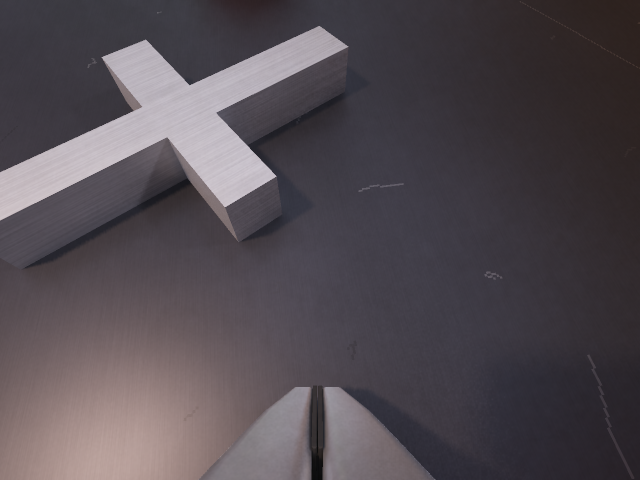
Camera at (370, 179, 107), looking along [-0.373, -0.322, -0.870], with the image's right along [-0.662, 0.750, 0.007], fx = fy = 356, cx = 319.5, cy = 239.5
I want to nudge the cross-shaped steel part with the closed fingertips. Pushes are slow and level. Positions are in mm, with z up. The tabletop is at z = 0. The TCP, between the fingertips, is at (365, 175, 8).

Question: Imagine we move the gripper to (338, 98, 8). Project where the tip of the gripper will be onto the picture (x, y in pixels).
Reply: (203, 184)

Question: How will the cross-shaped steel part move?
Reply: It slides along with almost no turn.
